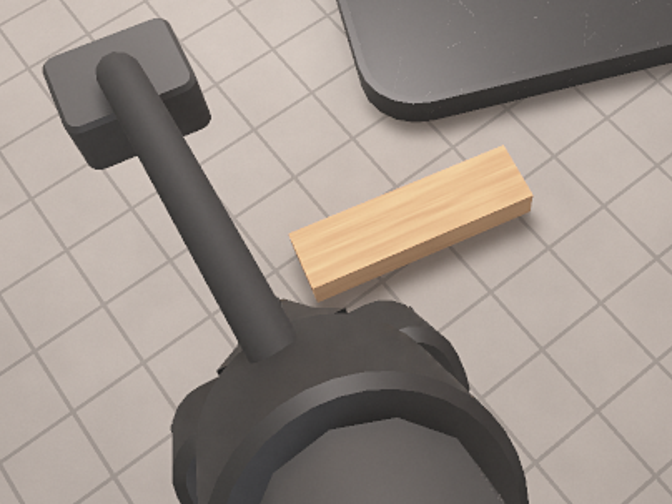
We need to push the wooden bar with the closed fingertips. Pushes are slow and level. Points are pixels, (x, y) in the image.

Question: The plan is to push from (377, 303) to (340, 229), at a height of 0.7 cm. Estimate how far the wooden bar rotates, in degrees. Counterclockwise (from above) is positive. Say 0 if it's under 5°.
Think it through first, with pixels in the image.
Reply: In the image, it goes mostly up.
The center of mass is at (412, 222).
The push's line passes left of the center of mass.
Pushing up, left of the center of mass, turns it clockwise.
Answer: -27
